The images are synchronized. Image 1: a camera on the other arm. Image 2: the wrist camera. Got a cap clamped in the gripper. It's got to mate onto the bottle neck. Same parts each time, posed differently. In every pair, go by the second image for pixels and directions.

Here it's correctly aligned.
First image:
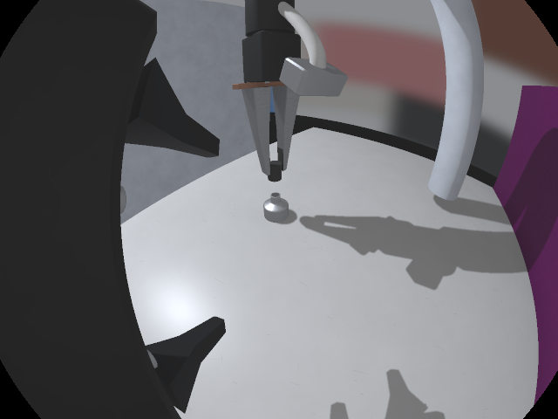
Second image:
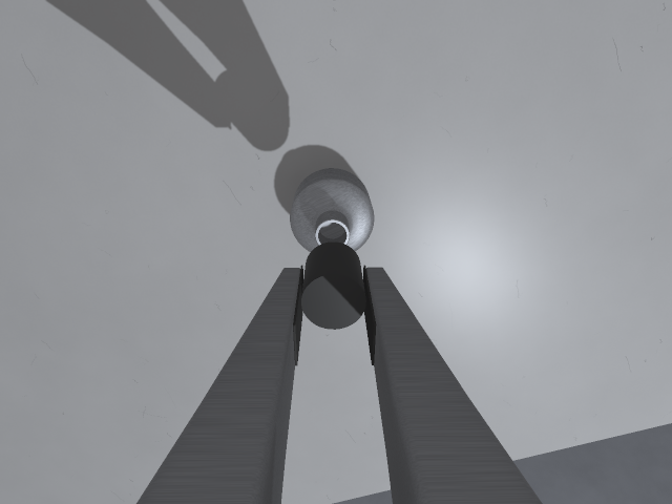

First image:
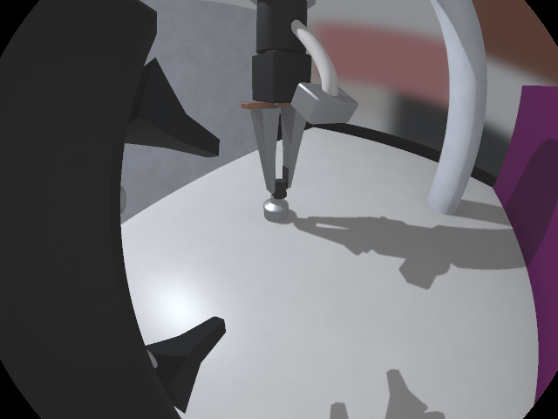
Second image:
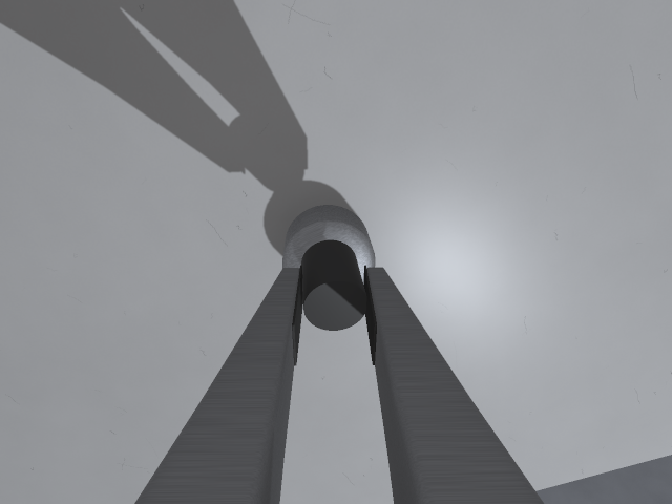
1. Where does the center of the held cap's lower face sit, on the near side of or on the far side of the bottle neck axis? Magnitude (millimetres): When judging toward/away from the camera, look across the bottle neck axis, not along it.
11.4 mm to the near side

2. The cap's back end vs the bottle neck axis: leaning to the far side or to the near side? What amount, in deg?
8° to the far side

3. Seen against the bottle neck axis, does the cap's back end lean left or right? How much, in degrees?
2° right

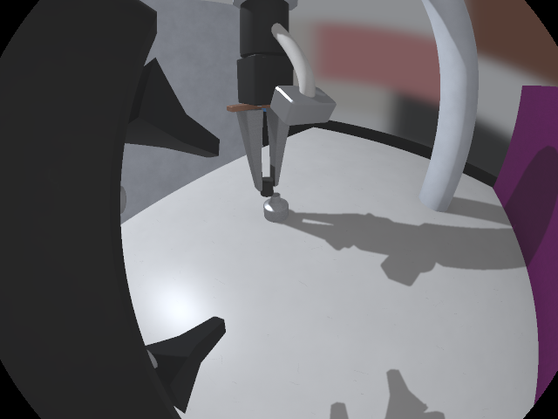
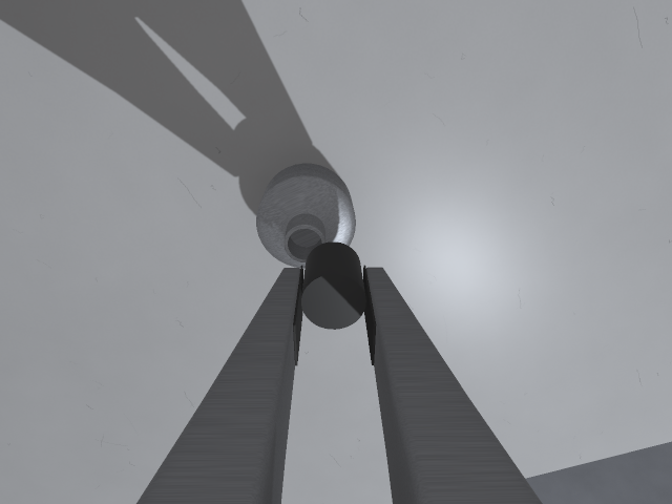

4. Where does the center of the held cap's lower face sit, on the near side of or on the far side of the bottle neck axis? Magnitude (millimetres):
7.7 mm to the far side

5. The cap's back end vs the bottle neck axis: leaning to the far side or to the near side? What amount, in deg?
1° to the near side

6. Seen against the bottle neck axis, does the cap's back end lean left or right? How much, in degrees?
1° left

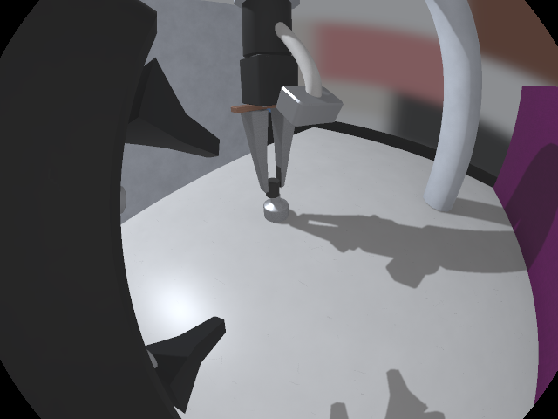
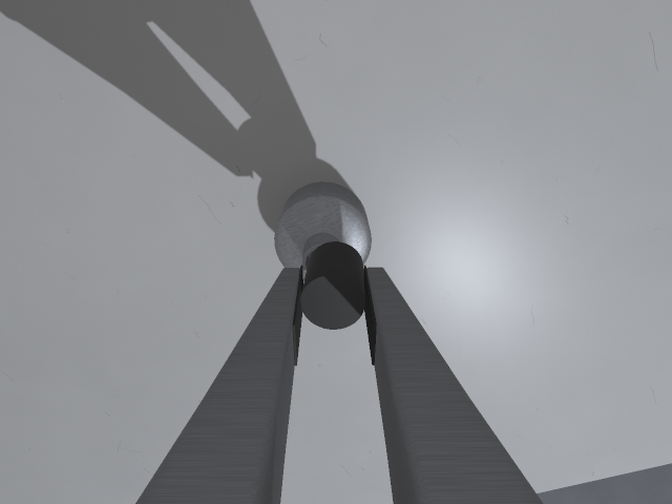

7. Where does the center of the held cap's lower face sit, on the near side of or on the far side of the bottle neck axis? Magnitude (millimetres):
0.3 mm to the far side

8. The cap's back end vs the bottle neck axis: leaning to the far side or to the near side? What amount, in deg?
1° to the far side

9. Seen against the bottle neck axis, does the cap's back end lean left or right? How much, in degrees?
3° left

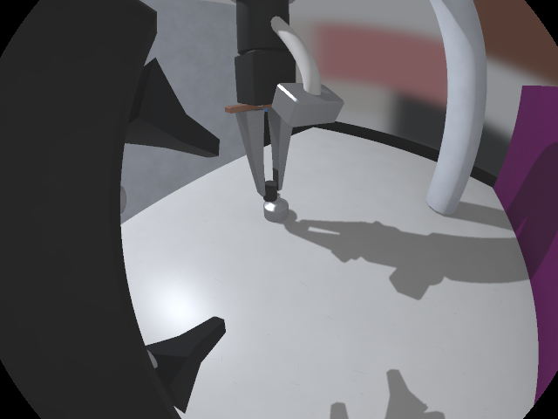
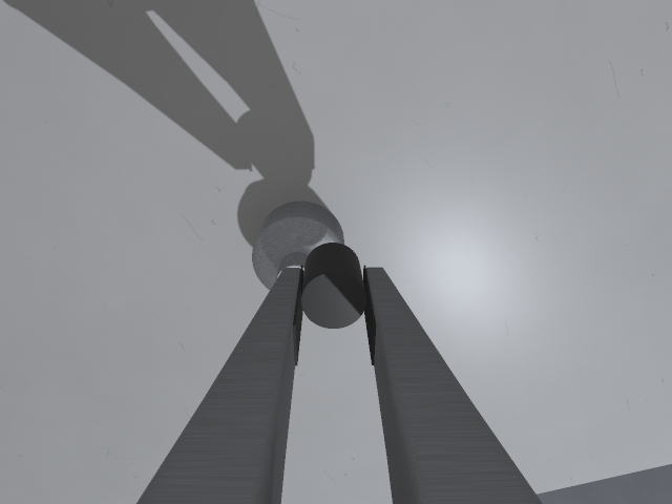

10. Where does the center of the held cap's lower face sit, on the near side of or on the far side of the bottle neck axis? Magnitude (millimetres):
9.2 mm to the near side

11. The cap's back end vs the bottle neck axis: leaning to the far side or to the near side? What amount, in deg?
2° to the near side

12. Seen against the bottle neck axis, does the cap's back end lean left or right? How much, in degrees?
1° right

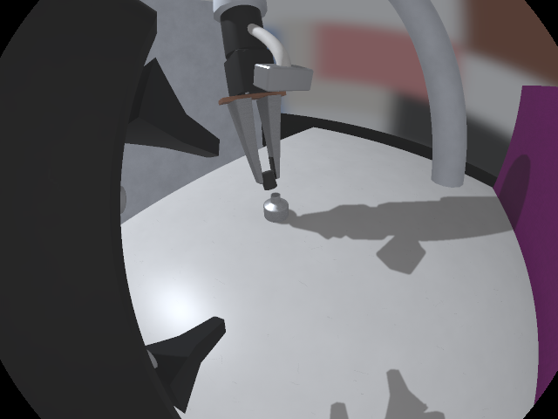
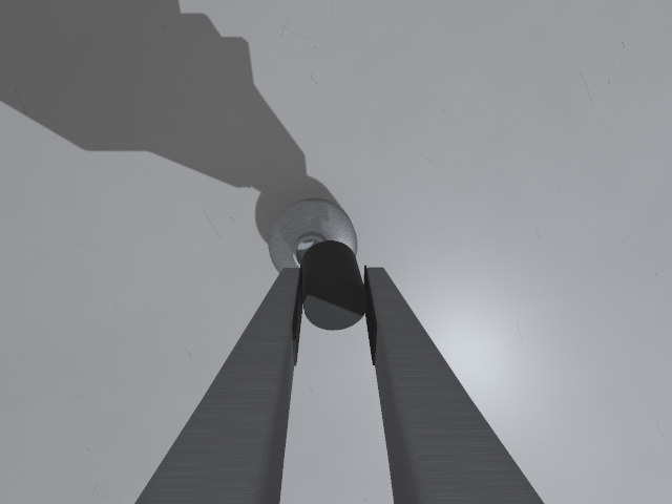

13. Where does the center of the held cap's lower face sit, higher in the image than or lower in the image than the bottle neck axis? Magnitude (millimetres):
0.4 mm lower

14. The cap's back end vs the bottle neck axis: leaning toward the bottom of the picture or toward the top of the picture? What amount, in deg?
19° down

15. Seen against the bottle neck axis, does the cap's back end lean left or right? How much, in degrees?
5° right
